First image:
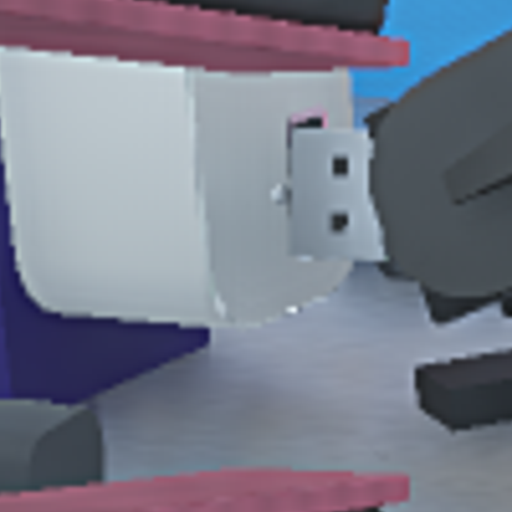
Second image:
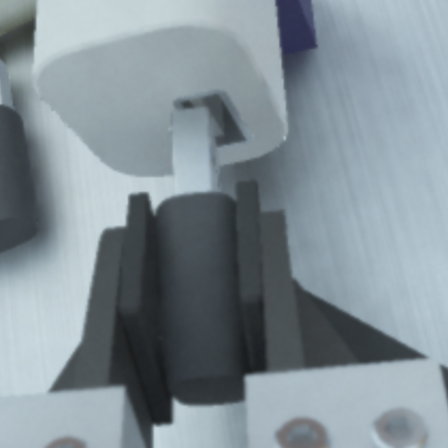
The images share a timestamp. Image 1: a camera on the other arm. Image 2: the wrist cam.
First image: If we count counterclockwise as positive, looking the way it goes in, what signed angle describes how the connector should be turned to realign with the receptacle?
12°

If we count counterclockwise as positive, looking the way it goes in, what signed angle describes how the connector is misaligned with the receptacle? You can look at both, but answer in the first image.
-12°

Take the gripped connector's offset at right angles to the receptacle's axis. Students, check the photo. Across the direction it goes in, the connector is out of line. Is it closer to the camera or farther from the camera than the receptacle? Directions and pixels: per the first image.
Closer

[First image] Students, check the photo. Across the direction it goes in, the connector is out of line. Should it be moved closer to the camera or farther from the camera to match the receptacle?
Farther

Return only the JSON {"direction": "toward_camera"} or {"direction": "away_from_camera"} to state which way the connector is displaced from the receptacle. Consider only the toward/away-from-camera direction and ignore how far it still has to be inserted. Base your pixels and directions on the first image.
{"direction": "toward_camera"}

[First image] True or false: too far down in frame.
True
